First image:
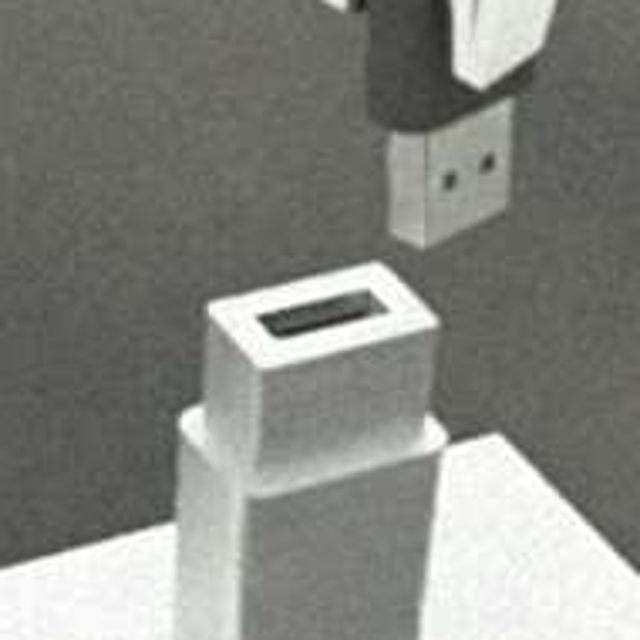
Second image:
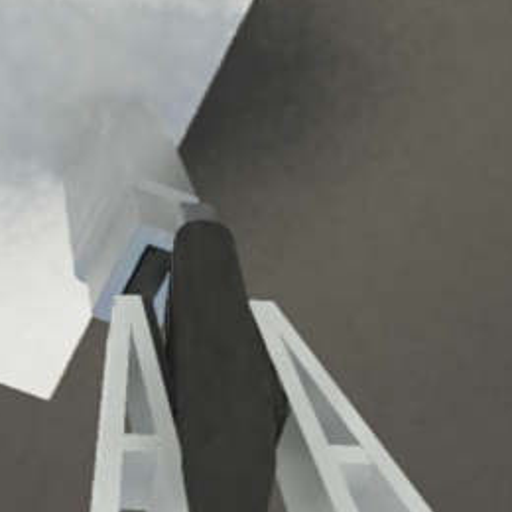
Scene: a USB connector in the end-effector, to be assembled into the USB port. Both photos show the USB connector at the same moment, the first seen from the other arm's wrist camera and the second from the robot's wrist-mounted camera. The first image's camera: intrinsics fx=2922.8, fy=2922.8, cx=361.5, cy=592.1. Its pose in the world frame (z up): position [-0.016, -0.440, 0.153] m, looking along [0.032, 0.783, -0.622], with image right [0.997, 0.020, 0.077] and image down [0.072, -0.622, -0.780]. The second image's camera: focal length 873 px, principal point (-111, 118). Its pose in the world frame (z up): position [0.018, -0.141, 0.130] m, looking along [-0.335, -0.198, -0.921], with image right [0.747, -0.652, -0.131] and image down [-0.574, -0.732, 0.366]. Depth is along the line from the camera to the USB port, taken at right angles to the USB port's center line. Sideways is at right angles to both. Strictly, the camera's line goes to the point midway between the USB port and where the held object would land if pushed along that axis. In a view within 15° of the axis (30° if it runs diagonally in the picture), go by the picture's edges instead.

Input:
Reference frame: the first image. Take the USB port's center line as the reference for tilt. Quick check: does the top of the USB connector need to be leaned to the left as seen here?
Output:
No.
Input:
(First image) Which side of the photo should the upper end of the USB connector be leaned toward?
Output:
The right.
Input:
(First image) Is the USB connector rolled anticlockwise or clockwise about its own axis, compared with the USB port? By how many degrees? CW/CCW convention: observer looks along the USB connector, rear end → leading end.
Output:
anticlockwise, 18 deg
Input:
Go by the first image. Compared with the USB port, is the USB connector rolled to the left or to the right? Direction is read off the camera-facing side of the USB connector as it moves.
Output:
right
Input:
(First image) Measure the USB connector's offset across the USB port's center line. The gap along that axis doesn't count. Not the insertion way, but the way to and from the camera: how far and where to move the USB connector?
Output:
6.6 mm closer to the camera
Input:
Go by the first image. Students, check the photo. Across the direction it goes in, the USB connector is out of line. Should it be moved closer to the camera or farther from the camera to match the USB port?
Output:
Closer
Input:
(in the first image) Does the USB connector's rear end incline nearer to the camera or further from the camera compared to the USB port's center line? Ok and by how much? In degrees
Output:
further, 5 deg
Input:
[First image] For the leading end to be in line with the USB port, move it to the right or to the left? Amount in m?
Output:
left, 0.0107 m
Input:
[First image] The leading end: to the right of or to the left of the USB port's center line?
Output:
right
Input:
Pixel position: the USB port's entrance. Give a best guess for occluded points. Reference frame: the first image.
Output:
(322, 314)
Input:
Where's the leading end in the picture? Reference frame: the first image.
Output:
(448, 221)
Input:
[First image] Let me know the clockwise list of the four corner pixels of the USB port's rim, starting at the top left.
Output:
(248, 314), (368, 285), (396, 314), (275, 344)
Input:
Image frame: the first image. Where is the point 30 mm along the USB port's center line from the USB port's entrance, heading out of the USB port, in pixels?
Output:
(346, 20)
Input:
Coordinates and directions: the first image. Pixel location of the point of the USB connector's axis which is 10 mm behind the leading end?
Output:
(451, 121)
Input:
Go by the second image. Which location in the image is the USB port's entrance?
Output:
(145, 280)
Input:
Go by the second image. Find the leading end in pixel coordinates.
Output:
(191, 239)
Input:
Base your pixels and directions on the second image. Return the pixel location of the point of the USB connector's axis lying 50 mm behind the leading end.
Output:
(227, 486)
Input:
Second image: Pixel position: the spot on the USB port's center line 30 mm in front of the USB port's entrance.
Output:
(178, 407)
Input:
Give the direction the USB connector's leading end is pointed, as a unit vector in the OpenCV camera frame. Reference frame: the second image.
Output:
[0.25, -0.34, 0.91]
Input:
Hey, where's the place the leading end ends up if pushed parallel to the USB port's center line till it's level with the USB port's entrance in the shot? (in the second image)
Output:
(182, 216)
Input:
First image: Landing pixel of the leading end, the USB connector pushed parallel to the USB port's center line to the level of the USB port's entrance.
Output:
(441, 287)
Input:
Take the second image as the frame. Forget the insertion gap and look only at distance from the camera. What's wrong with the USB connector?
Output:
Too close to the camera.
